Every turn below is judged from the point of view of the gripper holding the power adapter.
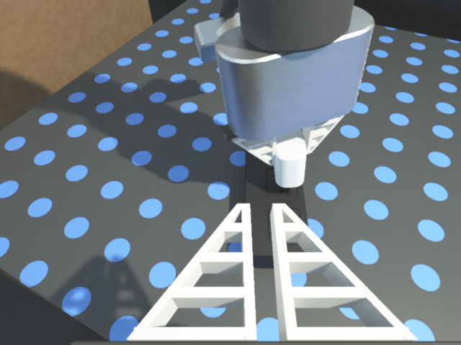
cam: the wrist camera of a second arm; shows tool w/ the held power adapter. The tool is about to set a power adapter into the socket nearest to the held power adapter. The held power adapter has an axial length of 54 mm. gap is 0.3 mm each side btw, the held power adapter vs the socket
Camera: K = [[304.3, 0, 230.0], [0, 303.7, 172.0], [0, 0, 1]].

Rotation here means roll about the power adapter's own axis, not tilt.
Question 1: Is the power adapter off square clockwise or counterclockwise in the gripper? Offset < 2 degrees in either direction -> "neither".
Clockwise
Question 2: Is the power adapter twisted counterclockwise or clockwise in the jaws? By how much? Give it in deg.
Clockwise, 19 degrees
